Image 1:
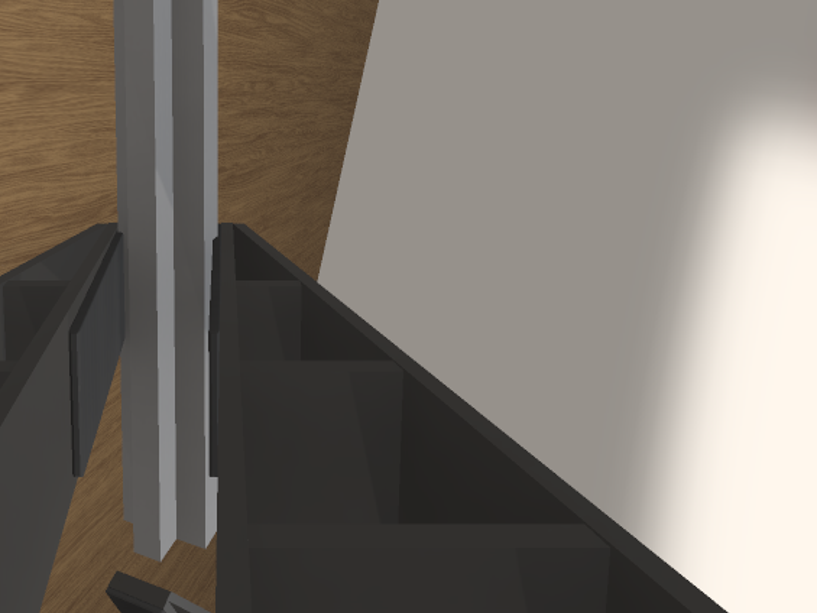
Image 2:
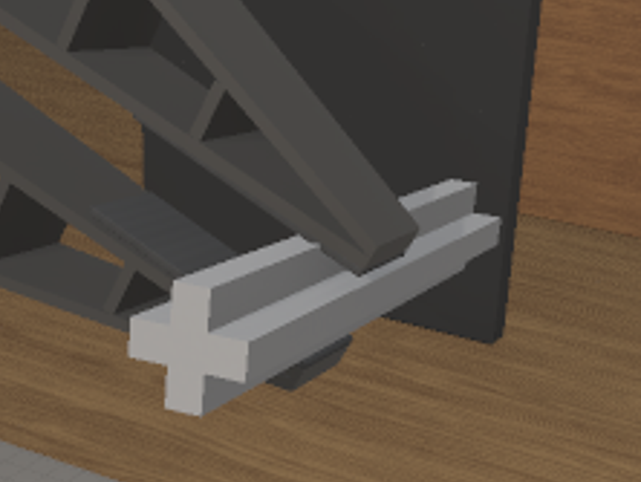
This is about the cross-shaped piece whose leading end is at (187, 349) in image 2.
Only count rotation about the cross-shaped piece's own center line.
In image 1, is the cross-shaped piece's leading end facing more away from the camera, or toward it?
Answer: away

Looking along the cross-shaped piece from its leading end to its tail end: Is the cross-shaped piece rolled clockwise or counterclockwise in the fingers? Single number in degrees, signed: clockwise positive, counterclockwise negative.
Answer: -24.4
